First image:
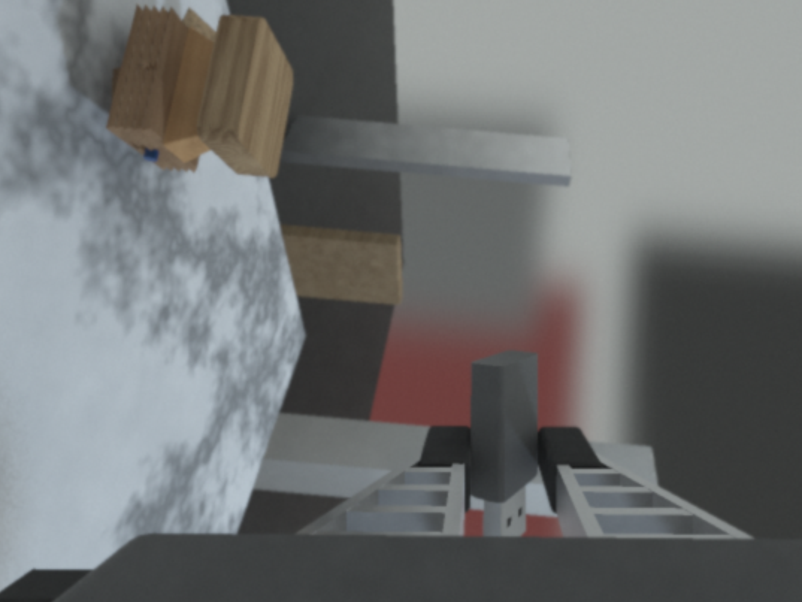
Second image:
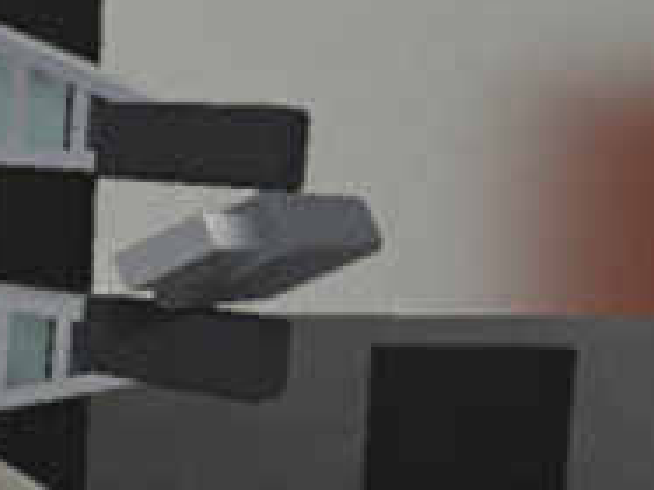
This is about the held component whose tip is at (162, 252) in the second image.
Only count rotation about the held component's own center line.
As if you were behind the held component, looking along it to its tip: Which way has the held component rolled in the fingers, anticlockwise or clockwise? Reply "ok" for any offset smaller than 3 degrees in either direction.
clockwise
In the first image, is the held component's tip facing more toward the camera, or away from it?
away
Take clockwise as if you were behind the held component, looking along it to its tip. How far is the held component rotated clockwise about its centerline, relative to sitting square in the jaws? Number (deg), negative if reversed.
29.7
